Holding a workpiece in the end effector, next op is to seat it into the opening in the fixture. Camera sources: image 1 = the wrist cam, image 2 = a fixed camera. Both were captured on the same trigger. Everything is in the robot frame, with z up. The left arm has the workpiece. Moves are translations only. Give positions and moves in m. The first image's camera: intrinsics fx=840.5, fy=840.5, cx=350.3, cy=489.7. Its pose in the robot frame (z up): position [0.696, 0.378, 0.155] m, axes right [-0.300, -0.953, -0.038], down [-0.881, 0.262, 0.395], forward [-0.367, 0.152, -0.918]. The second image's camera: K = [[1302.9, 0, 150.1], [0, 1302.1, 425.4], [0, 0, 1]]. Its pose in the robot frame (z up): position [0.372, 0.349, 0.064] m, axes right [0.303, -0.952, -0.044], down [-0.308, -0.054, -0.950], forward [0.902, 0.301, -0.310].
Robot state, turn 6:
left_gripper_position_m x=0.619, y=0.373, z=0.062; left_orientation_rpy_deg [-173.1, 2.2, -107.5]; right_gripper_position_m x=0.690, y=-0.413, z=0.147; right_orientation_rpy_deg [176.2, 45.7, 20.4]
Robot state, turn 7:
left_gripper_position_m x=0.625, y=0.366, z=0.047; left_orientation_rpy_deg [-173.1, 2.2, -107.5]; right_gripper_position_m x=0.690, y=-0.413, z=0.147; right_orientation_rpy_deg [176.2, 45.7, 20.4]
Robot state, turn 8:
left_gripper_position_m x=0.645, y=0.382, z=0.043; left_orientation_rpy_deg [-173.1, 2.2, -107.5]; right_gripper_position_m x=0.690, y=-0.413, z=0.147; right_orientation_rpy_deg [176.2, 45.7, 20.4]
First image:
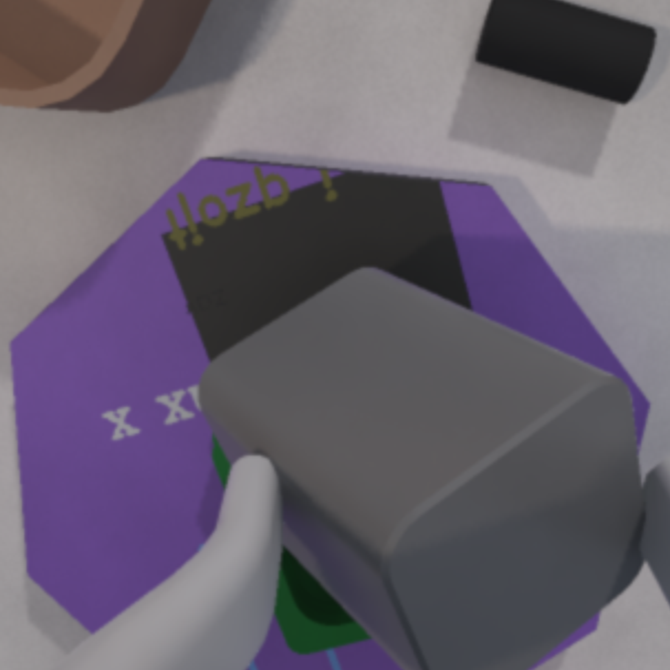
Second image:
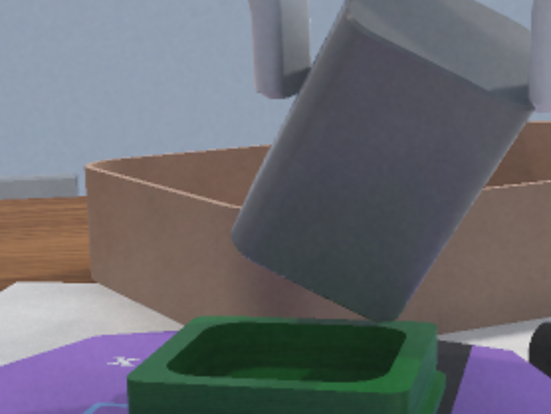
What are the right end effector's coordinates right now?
x=0.690, y=-0.413, z=0.147
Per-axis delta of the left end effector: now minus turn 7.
x=0.020, y=0.016, z=-0.004
